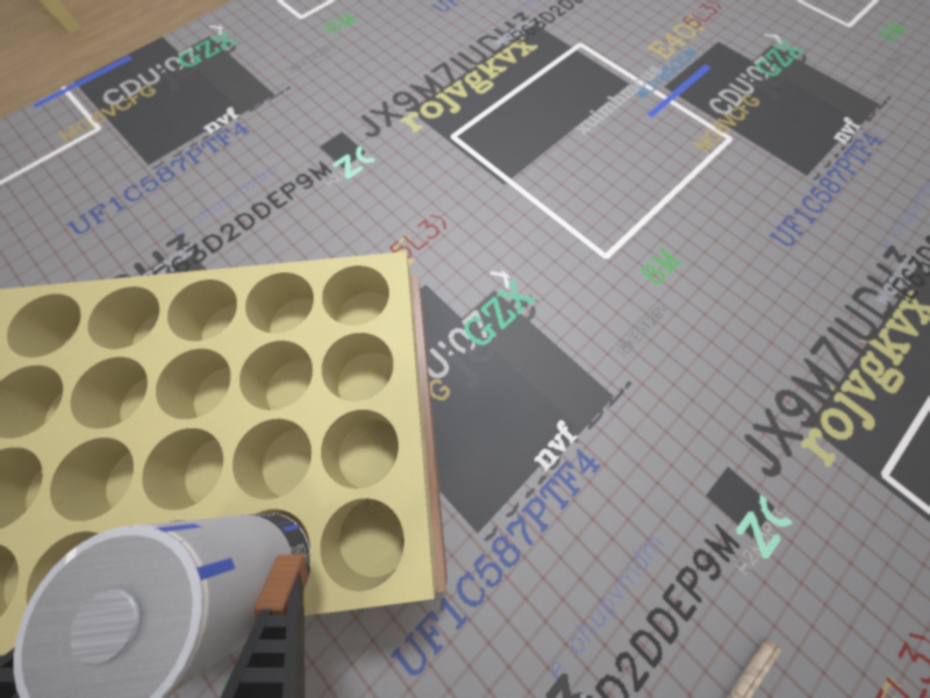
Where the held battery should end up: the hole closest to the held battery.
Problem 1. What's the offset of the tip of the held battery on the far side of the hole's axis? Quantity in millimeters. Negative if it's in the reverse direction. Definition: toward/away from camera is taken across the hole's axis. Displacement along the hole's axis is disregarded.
-9.9
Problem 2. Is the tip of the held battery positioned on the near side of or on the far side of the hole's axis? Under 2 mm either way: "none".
Near side
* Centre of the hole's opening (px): [267, 554]
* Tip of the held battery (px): [260, 567]
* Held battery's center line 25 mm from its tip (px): [218, 583]
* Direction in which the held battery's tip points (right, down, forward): [0.00, 0.35, 0.94]
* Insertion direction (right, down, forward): [0.00, 0.35, 0.94]
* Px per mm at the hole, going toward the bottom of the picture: 2.7
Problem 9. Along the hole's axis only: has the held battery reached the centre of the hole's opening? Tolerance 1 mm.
No
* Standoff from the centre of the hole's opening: 28.9 mm
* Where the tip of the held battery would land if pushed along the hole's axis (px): [294, 554]
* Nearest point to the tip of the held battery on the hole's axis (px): [228, 567]
